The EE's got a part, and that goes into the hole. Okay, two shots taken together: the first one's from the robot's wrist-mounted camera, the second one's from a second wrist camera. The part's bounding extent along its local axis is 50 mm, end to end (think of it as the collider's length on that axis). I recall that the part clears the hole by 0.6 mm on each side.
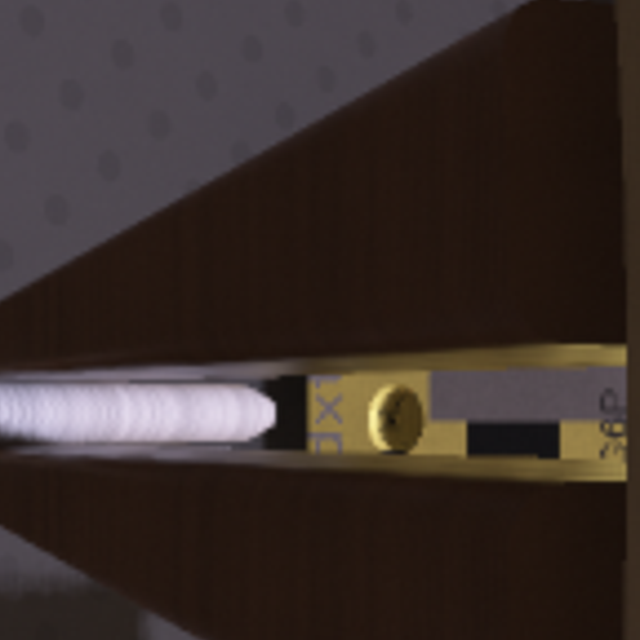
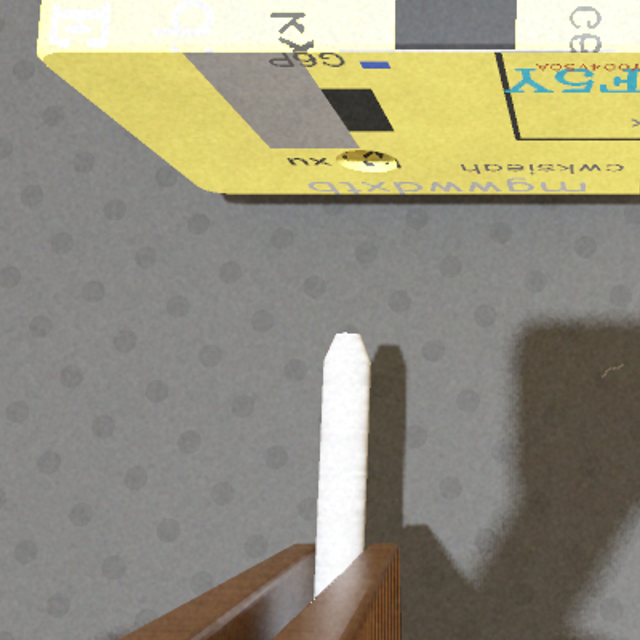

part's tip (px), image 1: (265,413)
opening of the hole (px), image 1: (396,420)
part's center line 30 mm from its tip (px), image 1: (47,413)
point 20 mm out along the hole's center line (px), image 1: (278,420)
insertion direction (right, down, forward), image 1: [0.84, 0.00, 0.54]
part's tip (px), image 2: (348,335)
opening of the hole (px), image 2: (367,161)
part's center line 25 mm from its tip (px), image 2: (341,524)
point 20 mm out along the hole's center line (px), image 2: (362,300)
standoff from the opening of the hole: 25.5 mm
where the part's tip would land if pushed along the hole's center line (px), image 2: (355,152)
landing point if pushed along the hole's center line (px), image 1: (418,413)

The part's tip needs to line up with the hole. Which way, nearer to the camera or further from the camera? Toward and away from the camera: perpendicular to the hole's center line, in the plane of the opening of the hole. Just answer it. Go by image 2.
further

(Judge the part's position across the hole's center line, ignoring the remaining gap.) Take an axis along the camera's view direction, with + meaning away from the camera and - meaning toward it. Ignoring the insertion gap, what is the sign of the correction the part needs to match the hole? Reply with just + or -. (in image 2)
+
